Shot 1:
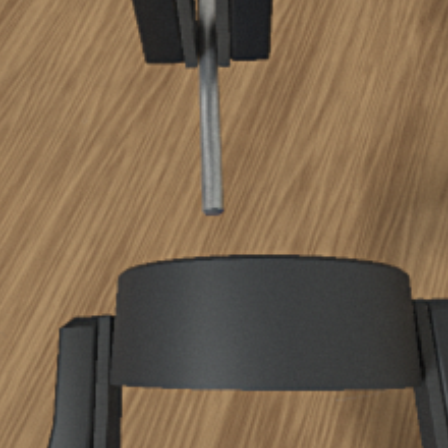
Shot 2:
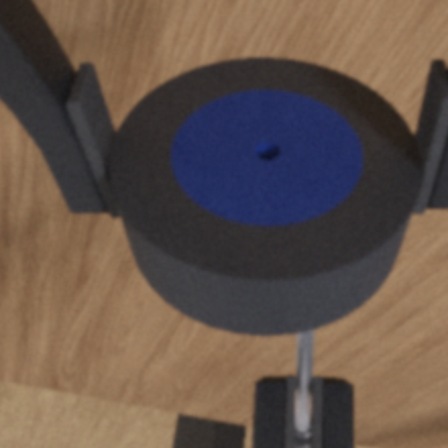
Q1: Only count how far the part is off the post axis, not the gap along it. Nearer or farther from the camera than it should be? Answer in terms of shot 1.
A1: farther

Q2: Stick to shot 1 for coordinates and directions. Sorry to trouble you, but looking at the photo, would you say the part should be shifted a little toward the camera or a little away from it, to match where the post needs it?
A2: toward

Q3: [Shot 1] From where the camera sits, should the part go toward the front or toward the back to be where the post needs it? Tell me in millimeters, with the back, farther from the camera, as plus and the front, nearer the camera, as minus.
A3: -17.9 mm

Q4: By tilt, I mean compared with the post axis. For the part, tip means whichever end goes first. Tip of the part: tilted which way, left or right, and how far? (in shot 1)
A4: 3° to the right

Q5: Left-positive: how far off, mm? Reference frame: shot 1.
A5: -8.7 mm
